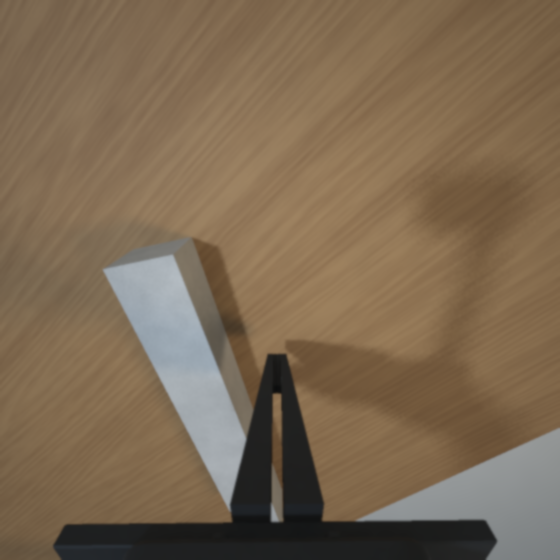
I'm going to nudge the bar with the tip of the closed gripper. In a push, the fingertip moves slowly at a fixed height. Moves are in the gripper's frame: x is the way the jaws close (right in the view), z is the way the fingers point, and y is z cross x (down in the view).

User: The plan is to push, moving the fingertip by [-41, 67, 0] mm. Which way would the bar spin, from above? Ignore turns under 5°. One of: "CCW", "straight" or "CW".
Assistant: straight

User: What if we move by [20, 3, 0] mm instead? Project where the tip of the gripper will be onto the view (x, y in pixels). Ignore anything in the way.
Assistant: [309, 361]

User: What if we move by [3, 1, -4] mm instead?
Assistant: [281, 363]
